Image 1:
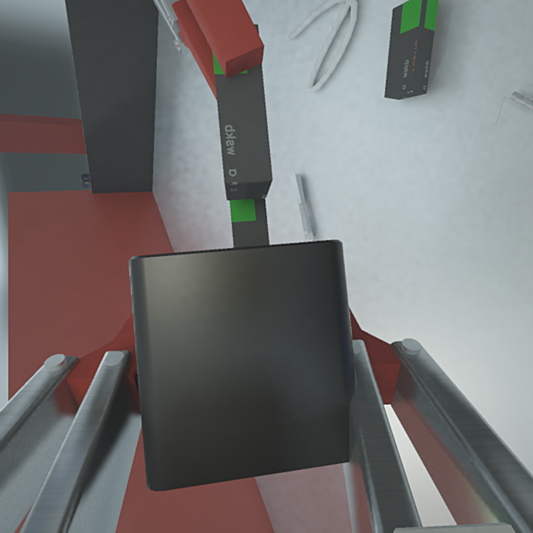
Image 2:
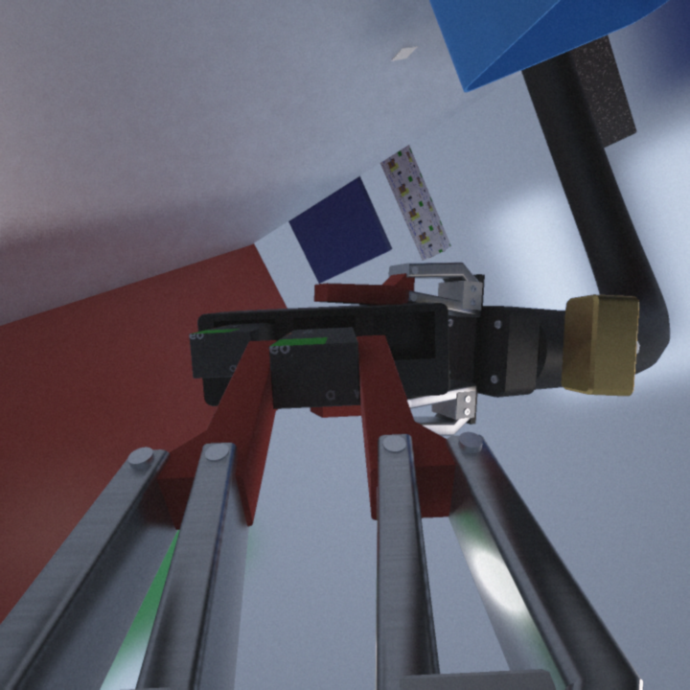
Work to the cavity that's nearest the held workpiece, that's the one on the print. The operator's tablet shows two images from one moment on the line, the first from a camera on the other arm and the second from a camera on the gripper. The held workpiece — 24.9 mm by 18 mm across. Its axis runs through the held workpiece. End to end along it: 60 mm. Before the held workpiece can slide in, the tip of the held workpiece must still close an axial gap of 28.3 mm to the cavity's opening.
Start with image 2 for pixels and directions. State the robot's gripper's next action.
It's lined up and straight, so slide it straight in.
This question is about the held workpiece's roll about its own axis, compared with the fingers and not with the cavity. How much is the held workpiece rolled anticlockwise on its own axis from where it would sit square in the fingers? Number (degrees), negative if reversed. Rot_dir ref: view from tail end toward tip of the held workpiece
0
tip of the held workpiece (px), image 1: (247, 191)
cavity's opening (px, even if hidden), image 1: (256, 260)
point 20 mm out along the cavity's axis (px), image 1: (252, 212)
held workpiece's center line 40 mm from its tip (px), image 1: (238, 96)
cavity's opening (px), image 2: (325, 340)
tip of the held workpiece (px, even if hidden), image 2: (324, 349)
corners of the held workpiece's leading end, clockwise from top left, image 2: (295, 331), (351, 328), (353, 367), (297, 370)
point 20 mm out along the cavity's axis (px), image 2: (323, 344)
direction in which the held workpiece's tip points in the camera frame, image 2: [-0.01, -0.11, 0.99]
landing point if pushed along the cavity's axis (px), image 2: (326, 342)
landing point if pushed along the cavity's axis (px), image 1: (254, 260)
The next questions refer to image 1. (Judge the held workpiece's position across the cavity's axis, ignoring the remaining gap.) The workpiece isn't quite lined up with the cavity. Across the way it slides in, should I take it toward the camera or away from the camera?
away
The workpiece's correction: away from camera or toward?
Away from the camera.
